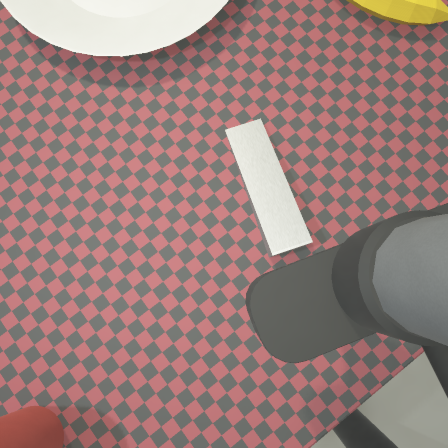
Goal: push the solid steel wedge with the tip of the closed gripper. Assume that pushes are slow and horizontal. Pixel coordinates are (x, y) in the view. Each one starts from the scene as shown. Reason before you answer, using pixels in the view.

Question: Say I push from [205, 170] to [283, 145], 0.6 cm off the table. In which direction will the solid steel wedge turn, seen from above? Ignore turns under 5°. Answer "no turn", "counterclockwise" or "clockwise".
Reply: Center of mass: [271, 201]
Looking along the push, its line passes 4.5 cm left of the center of mass.
Pushing on the left turns it clockwise.
Answer: clockwise

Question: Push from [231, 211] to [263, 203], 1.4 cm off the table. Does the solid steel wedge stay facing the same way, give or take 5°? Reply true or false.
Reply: Center of mass: [271, 201]
Looking along the push, its line passes 0.1 cm right of the center of mass.
That leaves almost no lever to turn it.
Answer: true

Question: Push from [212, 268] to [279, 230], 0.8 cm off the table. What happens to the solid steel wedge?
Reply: Center of mass: [271, 201]
Looking along the push, its line passes 2.5 cm right of the center of mass.
Pushing on the right turns it counterclockwise.
Answer: It slides, and turns counterclockwise by about 15° (seen from above).
